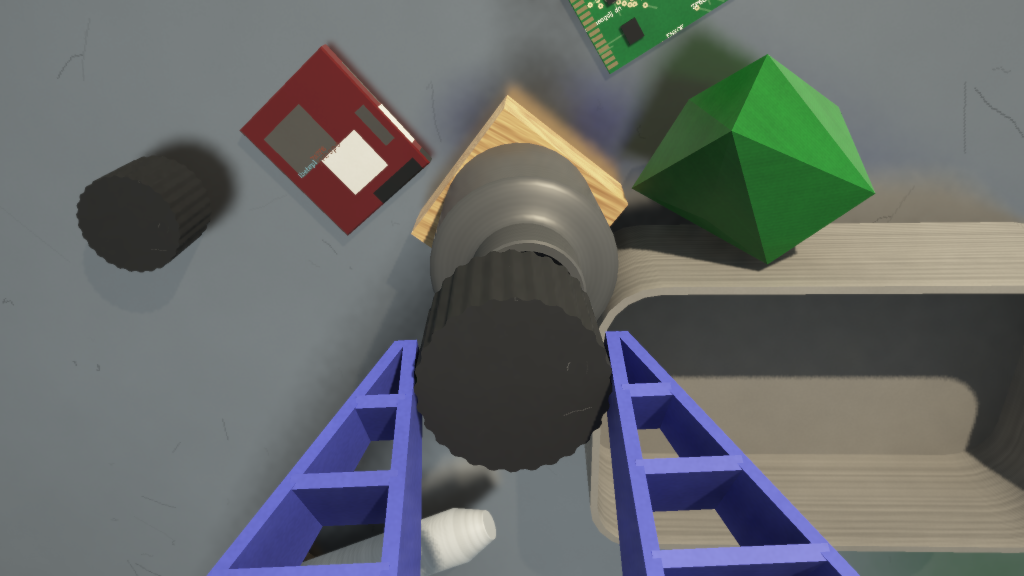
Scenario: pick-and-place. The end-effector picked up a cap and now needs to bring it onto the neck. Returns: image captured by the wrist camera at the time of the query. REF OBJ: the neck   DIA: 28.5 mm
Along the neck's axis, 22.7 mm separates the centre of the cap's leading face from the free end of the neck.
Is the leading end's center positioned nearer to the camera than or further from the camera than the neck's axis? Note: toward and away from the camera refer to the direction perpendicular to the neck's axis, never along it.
nearer
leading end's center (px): [510, 328]
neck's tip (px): [527, 297]
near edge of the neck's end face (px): [523, 243]
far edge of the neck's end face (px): [530, 348]
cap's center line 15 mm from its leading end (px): [512, 362]
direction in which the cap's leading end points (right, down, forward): [-0.02, -0.37, 0.93]
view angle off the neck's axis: 22.5°
